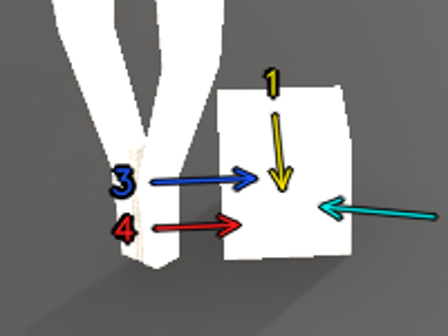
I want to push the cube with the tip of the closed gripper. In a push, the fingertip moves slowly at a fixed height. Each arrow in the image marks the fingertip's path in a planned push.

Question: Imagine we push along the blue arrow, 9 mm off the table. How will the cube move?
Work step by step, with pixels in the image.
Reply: The push goes from (153, 182) to (253, 178).
In the image, it goes mostly right.
The center of mass is at (283, 171). Projected to the push's height, it's at (284, 201).
The push's line passes above the center of mass.
Pushing right, above the center of mass, turns it clockwise.
Answer: It slides, and turns clockwise by about 30° (seen from above).
